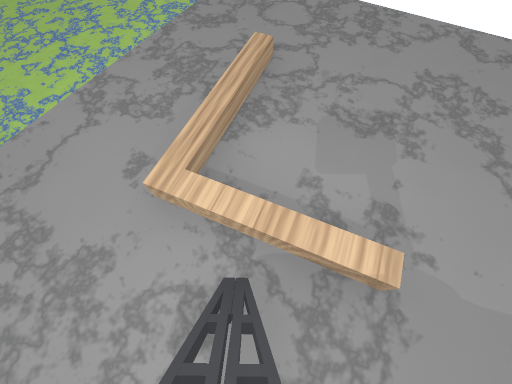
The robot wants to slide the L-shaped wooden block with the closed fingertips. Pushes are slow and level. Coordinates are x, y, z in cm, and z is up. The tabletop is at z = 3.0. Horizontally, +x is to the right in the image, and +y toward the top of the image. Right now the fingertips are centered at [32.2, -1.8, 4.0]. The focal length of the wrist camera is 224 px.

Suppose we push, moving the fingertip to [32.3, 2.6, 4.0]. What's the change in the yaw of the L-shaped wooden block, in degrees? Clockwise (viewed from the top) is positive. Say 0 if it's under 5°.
0
